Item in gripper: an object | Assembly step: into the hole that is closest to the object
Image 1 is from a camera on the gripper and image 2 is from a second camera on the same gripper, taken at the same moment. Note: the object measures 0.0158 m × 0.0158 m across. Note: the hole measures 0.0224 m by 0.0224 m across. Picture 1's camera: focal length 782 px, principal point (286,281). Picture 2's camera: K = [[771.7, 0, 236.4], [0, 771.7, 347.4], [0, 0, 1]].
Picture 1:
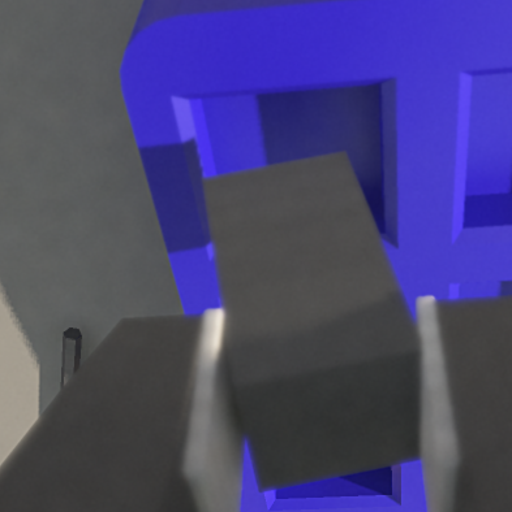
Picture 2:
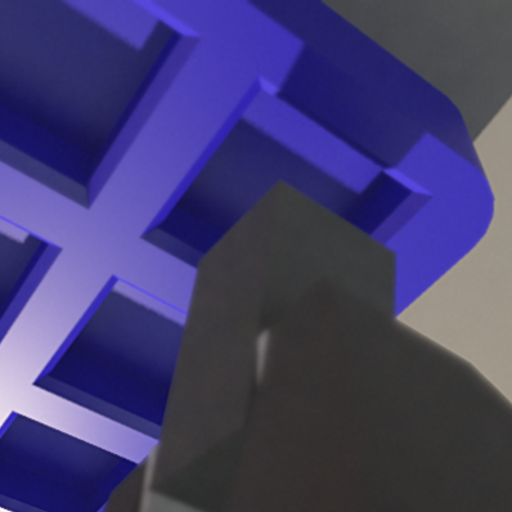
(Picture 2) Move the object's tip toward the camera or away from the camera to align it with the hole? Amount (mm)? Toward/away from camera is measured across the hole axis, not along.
0.5 mm away
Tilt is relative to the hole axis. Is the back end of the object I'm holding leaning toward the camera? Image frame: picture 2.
No.
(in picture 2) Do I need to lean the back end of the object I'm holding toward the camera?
Yes.
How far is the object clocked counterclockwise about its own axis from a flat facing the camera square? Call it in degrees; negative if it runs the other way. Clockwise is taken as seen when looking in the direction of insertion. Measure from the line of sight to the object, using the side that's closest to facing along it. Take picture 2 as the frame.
-32.5
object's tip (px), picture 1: (282,220)
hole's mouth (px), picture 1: (293,178)
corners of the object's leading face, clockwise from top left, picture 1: (201,177), (345,151), (352,258), (225,283)
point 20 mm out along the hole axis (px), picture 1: (290,290)
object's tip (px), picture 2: (294,257)
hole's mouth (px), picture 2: (282,217)
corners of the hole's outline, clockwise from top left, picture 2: (261,94), (415,198), (299,314), (156,235)
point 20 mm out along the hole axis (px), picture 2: (286,327)
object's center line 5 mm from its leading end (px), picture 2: (290,289)
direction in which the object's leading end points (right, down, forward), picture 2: [0.13, -0.78, 0.61]
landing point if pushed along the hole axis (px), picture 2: (292,212)
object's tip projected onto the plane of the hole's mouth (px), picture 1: (283,175)
